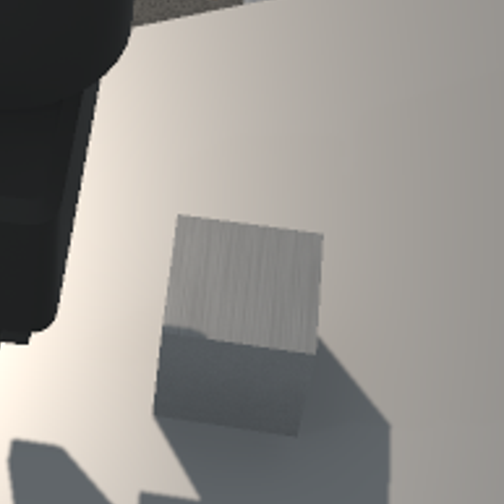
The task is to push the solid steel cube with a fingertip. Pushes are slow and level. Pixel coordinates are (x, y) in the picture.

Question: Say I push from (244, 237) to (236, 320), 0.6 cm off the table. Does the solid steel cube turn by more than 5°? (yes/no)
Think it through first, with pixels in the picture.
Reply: In the picture, it goes mostly down.
The center of mass is at (237, 325). Projected to the push's height, it's at (231, 356).
The push's line passes through the center of mass.
Pushing down, through the center of mass, slides it with almost no turn.
Answer: no
